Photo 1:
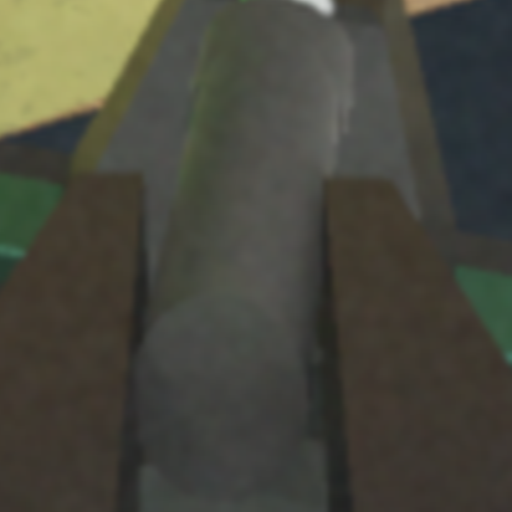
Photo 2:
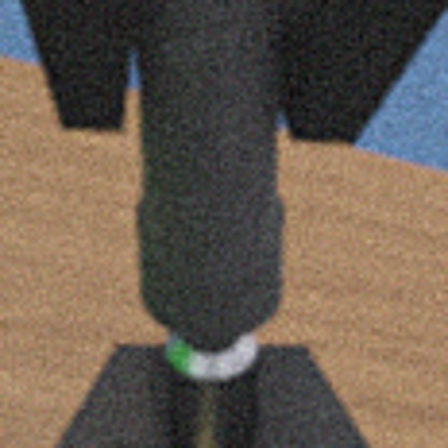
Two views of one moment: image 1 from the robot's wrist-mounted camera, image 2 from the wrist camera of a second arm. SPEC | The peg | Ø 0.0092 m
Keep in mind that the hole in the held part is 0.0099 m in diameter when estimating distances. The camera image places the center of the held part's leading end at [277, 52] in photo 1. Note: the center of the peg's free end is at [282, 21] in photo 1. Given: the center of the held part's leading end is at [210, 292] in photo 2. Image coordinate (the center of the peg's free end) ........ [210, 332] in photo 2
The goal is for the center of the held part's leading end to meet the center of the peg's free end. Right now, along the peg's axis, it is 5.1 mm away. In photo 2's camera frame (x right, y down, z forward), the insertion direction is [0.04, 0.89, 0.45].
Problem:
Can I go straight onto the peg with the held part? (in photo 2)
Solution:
Yes. It's lined up and straight, so slide it straight on.
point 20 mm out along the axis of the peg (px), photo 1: [257, 163]
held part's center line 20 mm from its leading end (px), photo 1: [251, 206]
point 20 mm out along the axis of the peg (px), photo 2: [208, 168]
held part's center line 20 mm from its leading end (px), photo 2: [208, 121]
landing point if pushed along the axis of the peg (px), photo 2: [211, 331]
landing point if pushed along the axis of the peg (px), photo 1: [283, 19]
